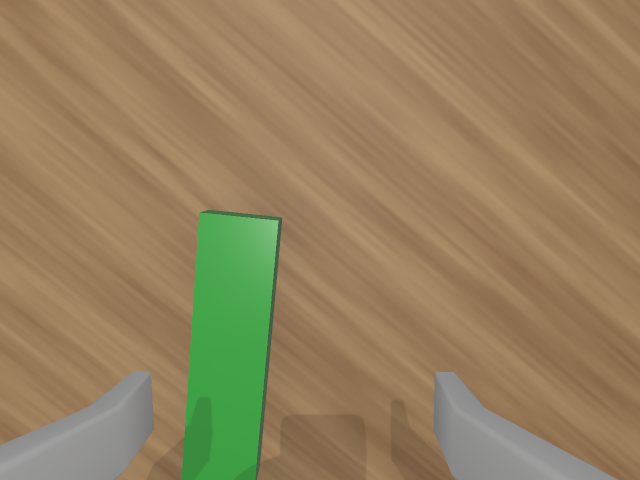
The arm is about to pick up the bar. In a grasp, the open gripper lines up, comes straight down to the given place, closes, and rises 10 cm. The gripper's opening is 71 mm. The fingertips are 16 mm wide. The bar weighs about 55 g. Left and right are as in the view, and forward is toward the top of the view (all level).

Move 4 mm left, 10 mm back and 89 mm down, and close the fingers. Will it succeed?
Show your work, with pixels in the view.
Open fingertips: [219, 328] and [380, 328]
Their height above the table: 5 mm
Way in: a finger hits the bar at [203, 317].
Answer: No
